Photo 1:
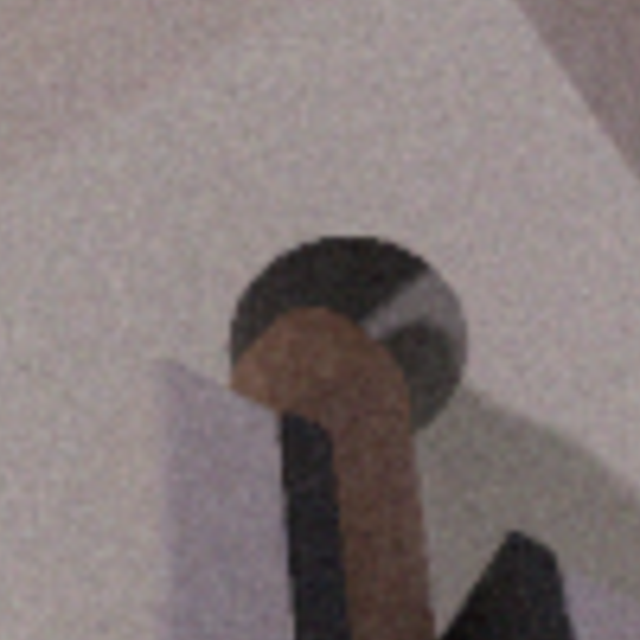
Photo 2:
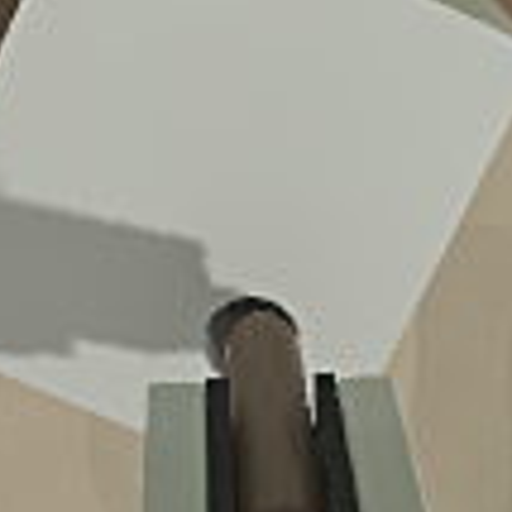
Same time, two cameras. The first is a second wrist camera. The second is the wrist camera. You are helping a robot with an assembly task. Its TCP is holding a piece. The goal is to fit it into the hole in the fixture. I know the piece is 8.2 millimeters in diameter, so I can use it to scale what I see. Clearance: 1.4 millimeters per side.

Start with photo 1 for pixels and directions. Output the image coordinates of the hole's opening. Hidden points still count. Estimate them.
(348, 344)
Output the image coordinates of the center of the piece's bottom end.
(313, 359)
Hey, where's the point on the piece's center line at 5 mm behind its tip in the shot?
(316, 407)
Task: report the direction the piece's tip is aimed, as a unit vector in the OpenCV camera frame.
[-0.02, -0.28, 0.96]
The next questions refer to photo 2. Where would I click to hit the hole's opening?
(251, 342)
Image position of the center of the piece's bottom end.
(261, 331)
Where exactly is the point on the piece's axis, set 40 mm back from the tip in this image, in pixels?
(278, 499)
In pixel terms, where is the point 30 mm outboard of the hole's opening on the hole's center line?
(261, 452)
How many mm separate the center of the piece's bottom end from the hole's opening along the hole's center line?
0.2 mm
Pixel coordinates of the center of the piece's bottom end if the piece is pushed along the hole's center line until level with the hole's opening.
(261, 331)
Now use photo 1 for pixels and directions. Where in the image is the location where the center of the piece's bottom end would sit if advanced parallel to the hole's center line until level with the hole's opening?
(312, 357)
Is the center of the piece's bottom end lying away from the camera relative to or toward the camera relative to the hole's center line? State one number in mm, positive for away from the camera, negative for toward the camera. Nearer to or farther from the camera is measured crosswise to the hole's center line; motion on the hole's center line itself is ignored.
0.6
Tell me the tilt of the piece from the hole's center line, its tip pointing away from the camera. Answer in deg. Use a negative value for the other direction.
1.9
